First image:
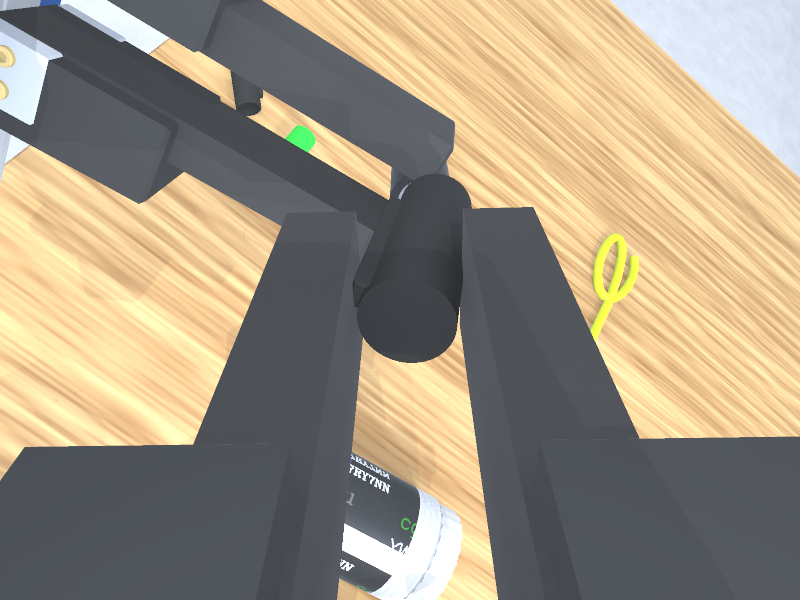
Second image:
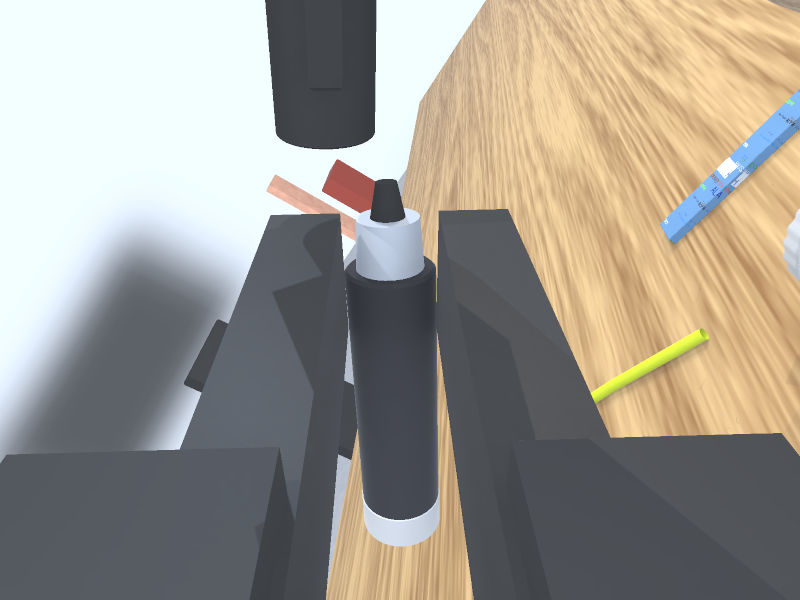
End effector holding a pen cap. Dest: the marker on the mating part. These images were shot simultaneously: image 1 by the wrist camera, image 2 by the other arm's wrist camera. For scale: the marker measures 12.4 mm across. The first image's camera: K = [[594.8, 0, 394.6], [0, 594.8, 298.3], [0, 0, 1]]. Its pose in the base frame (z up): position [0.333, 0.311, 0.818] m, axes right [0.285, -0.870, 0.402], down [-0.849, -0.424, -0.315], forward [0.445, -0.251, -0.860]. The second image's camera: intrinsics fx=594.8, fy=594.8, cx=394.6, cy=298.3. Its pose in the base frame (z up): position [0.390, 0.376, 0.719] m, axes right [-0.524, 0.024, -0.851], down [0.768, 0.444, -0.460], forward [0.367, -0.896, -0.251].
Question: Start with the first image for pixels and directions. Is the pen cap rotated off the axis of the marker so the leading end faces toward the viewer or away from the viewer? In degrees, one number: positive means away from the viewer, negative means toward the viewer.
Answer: 1.2

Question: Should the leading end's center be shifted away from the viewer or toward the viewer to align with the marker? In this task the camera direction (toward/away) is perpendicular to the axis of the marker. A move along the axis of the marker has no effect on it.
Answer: away

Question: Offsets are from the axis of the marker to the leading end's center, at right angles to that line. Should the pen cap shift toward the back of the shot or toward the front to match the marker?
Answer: Toward the back

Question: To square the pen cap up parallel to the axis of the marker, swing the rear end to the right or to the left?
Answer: right

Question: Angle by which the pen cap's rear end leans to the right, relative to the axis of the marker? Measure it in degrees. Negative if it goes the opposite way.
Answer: -8.2
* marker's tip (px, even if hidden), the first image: (423, 228)
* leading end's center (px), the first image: (435, 207)
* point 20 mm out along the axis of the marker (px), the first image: (425, 269)
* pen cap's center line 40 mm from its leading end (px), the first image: (411, 304)
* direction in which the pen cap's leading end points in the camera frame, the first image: [0.16, -0.52, 0.84]
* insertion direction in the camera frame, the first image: [0.01, -0.53, 0.85]
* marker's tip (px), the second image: (386, 181)
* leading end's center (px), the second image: (325, 133)
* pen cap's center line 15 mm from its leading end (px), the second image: (322, 30)
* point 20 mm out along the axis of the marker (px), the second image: (380, 54)
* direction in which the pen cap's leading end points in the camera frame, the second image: [-0.03, 0.83, 0.55]
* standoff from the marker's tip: 9 mm
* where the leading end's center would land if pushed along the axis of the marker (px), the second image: (330, 188)
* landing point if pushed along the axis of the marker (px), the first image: (434, 192)

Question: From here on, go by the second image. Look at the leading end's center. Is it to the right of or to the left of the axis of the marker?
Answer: left

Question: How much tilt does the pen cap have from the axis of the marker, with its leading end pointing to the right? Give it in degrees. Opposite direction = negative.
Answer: -3.5

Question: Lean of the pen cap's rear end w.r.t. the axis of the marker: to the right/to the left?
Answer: right
